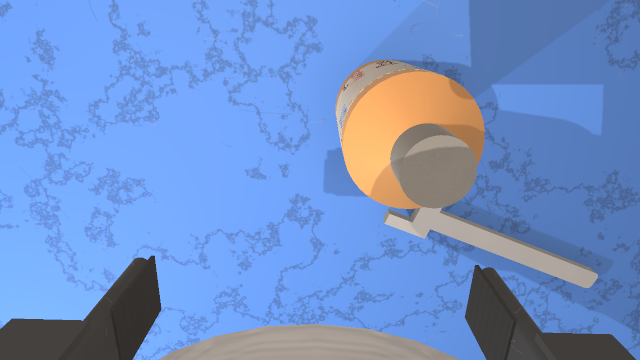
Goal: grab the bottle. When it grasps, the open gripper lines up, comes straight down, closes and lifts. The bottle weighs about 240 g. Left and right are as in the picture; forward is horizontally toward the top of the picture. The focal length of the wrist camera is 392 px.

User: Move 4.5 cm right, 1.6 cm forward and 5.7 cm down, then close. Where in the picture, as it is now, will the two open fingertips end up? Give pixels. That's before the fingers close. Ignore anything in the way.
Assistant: (327, 158) and (538, 164)

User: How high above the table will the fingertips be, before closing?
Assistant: 12.3 cm

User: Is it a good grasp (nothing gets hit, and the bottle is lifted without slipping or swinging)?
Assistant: Yes
